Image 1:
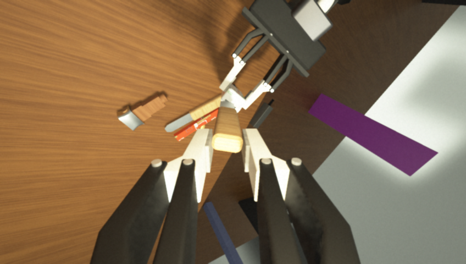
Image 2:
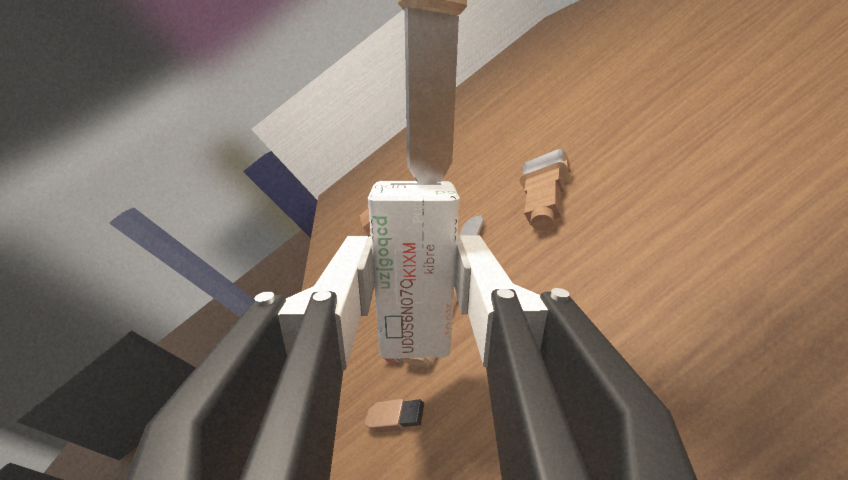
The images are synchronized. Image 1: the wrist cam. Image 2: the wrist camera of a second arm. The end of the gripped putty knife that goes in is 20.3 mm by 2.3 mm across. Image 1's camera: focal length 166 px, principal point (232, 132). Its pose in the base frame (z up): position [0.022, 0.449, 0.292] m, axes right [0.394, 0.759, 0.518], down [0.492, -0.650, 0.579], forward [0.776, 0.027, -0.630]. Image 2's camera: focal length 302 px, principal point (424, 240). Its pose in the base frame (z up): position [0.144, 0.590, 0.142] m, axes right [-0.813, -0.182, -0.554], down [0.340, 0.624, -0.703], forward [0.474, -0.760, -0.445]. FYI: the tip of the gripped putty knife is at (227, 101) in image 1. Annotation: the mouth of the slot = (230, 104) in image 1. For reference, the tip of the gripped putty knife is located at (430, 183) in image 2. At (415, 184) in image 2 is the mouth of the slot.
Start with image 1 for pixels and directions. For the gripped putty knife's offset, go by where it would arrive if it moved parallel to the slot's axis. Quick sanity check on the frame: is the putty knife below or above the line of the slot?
Above

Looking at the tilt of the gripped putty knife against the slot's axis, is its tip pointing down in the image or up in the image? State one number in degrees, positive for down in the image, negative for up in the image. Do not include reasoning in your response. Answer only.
0

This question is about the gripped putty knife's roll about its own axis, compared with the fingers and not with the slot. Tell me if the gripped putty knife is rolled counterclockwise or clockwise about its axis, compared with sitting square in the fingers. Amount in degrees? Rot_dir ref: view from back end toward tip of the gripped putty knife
Clockwise, 10°

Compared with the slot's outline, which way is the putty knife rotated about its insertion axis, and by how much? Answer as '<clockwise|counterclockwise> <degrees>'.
counterclockwise 29

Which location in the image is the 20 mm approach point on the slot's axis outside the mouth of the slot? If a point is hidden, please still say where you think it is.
(230, 107)

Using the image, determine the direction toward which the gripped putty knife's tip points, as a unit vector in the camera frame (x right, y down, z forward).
[-0.03, -0.39, 0.92]

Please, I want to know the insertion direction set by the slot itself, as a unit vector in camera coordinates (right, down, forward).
[-0.03, -0.39, 0.92]

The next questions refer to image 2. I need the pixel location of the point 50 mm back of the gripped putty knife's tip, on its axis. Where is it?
(432, 41)

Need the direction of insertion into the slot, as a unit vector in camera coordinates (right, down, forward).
[-0.01, 0.91, 0.42]

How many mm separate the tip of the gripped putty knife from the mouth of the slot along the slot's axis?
0 mm

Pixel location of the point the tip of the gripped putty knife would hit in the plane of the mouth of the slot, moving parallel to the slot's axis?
(430, 183)

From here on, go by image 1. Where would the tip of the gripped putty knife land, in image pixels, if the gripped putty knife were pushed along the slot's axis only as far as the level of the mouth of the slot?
(227, 101)
